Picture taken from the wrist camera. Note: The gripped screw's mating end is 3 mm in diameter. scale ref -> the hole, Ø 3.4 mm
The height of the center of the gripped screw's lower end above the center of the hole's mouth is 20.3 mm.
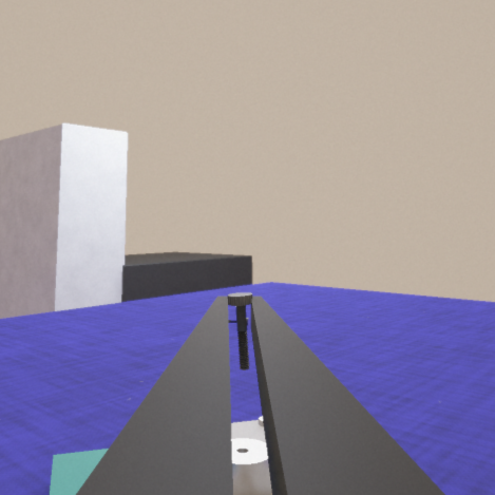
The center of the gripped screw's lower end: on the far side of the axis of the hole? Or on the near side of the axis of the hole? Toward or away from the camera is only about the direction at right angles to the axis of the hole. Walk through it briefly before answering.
Leading end at [244, 368], hole at [242, 450]
Gap along the axis ≈ 20.3 mm
Pushed straight in, it lands at [245, 447]
Its miss has a component of 2.9 px to the far side
Scale that way ≈ 1.55 px/mm
Offset = 2.9 / 1.55 = 1.9 mm
Answer: Far side

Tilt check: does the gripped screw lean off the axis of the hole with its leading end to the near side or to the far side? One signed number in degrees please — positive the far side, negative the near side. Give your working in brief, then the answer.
If it were straight, the gripped screw would be seen about 76° from end-on
It's seen about 75° from end-on
Its rear end leans 76 - 75 = 1° to the near side, so its leading end points to the far side
Answer: +1

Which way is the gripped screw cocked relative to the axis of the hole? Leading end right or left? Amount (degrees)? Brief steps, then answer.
Leading end at [244, 368]
20 mm back along its center line: [239, 295]
If it were straight, that would be at [243, 294]
The difference has a component of 3.7 px left
At about 3.5 px/mm, that's 3.7 / 3.5 = 1.1 mm
Its rear end leans asin(1.1 / 20) = 3° that way, so its leading end points right
Answer: 3 deg right
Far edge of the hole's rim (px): [242, 447]
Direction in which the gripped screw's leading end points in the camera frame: [0.06, 0.98, -0.16]
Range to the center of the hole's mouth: 16.6 cm
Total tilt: 3 deg
